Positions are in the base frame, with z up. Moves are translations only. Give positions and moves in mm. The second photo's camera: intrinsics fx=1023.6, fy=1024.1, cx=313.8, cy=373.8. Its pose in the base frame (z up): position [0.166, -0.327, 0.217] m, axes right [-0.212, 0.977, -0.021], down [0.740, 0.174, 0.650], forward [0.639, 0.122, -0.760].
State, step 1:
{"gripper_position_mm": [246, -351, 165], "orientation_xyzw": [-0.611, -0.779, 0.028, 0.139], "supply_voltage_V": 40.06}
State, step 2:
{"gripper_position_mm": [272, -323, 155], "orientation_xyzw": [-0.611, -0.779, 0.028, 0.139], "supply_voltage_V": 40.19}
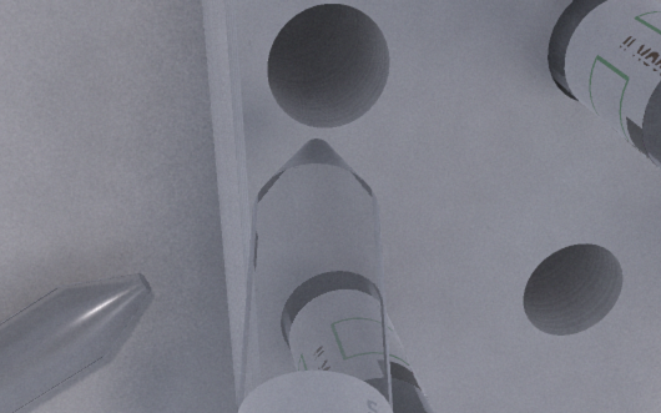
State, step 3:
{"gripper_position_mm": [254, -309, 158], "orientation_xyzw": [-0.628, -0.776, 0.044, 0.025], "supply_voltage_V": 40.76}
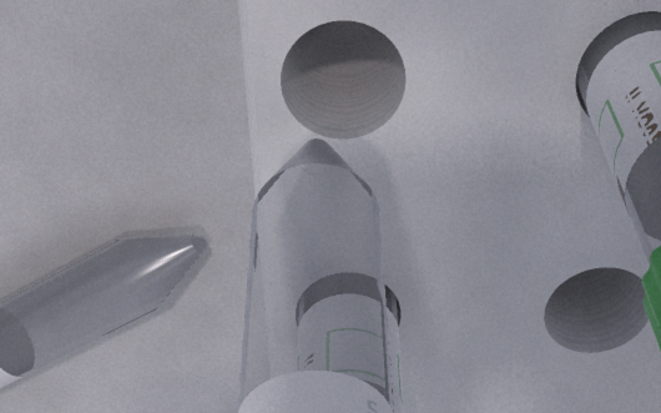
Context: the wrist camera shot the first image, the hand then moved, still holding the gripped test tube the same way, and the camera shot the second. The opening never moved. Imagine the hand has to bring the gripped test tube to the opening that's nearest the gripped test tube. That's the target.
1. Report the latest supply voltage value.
40.76 V
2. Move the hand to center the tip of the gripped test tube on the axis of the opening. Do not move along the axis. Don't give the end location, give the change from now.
[-8, 3, 0]
